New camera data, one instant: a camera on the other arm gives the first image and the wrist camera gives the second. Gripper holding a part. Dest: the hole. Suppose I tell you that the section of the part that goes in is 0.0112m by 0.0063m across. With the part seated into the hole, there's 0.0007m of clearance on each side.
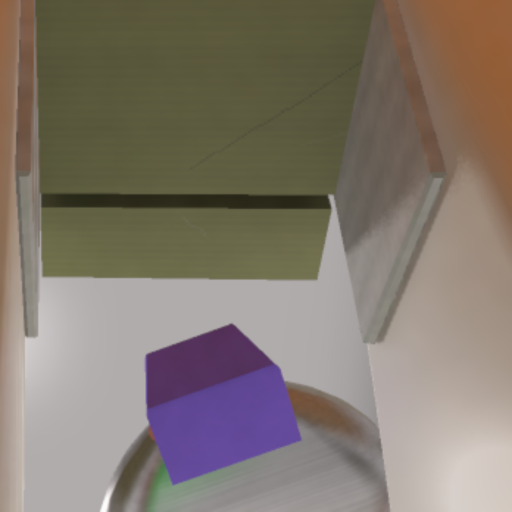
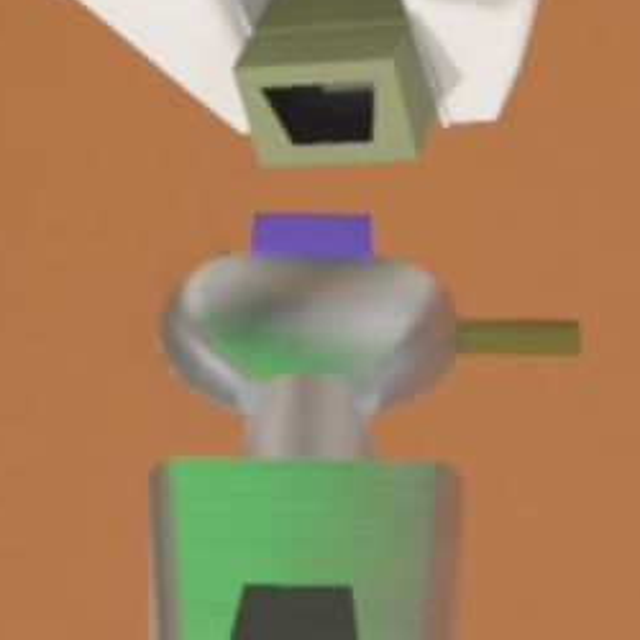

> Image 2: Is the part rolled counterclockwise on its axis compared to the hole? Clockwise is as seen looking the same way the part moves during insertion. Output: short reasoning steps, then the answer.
Across its tip, its midline runs from (257, 240) to (366, 242)
Matched to the hole, that would run from (259, 251) to (364, 231)
So it's rolled about 13° clockwise
Answer: No
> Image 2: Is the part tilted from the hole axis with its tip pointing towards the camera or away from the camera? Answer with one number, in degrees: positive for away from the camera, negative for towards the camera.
18
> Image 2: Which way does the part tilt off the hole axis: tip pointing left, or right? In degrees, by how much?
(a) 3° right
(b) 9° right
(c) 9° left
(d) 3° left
c
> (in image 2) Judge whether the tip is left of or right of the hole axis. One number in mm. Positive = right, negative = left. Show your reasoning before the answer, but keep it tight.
Tip at (311, 241), hole at (324, 114)
Gap along the axis ≈ 19.4 mm
Pushed straight in, it lands at (360, 126)
Its miss has a component of 37.3 px right
Scale that way ≈ 9.61 px/mm
Offset = 37.3 / 9.61 = 3.9 mm
Answer: 3.9
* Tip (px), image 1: (199, 361)
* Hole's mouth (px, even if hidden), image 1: (170, 209)
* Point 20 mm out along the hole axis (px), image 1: (156, 383)
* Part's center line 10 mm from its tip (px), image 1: (229, 447)
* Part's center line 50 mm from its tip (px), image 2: (305, 542)
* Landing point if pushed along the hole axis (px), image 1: (219, 192)
